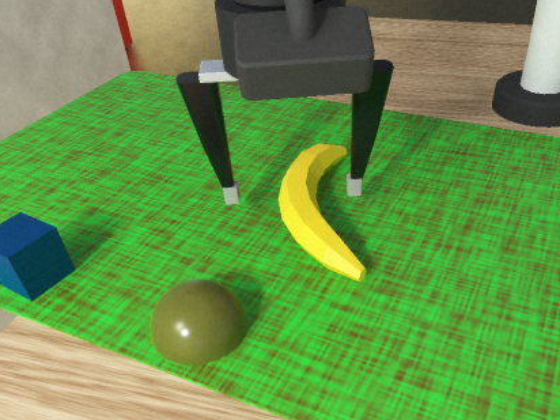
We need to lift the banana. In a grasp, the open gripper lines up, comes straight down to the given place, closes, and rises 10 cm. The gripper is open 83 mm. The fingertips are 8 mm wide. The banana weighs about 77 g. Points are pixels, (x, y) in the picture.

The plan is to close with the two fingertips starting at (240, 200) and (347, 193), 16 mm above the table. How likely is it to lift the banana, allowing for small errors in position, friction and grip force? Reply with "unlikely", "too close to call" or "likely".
too close to call
